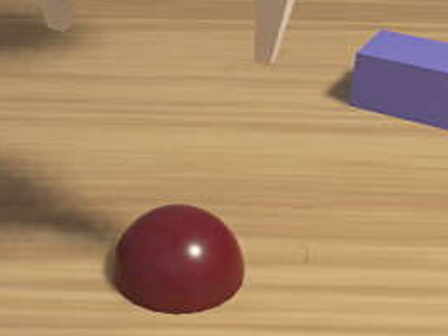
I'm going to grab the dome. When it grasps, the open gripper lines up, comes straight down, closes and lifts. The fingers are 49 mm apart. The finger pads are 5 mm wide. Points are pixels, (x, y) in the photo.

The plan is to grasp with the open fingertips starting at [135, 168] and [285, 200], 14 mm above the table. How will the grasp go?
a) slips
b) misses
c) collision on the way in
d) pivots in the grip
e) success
b
